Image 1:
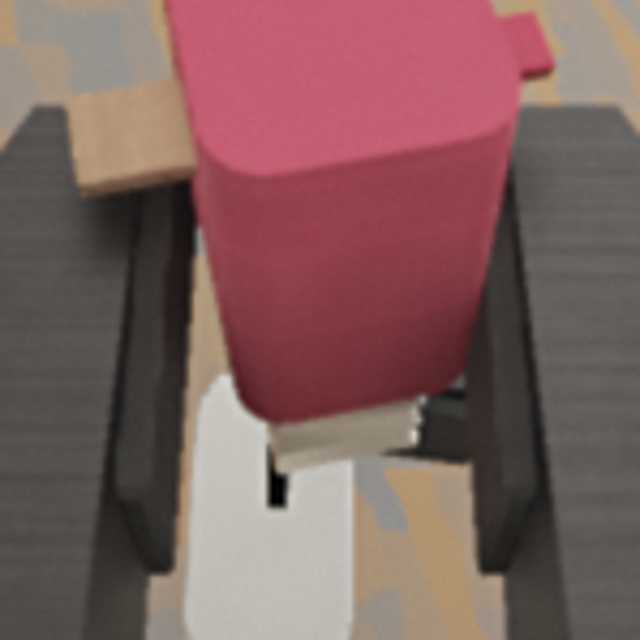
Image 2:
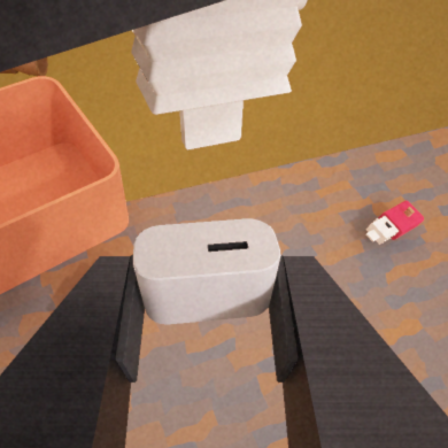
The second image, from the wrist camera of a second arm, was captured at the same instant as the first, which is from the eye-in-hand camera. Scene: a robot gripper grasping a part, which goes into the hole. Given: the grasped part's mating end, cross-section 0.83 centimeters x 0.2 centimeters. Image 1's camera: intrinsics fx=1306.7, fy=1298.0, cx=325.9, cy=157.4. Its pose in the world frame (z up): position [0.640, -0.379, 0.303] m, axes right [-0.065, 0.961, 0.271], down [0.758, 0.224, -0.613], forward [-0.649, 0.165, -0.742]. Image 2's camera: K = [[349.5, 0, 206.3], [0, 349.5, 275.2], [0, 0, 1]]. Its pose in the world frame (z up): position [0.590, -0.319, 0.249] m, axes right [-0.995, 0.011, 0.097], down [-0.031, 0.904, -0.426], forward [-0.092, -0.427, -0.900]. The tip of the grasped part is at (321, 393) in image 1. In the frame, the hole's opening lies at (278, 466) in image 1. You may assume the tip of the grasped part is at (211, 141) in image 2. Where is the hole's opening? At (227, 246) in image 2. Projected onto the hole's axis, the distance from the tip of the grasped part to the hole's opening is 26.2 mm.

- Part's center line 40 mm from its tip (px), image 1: (320, 96)
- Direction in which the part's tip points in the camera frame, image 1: [0.00, 0.57, 0.82]
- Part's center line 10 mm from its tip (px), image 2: (211, 64)
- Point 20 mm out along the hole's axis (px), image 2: (232, 162)
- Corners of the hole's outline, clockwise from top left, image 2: (207, 244), (247, 241), (249, 248), (208, 252)
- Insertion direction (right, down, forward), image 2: [0.01, 0.63, 0.78]
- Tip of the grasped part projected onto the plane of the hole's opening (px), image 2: (211, 261)
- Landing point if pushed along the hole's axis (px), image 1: (315, 505)
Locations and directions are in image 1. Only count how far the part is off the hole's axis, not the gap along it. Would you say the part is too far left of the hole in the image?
No
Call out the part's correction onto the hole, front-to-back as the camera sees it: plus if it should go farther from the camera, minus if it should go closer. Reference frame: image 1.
+4 mm
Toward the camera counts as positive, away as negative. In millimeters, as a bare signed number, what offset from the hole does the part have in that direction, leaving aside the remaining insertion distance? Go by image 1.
4
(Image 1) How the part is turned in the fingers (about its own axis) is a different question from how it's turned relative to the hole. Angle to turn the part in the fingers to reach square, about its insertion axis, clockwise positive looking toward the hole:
+13°
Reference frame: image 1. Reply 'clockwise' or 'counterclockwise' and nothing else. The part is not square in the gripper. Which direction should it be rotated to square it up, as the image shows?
clockwise
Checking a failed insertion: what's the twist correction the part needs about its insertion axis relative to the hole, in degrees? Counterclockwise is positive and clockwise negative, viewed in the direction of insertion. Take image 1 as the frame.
-13°
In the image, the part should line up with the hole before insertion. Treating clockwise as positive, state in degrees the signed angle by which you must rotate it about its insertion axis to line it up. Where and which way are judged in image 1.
+13°
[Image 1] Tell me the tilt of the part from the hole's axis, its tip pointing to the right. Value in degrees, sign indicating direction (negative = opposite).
+1
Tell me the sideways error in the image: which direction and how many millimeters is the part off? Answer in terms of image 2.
Left, 3 mm
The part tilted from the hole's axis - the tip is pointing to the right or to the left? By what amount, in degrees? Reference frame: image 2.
0 deg
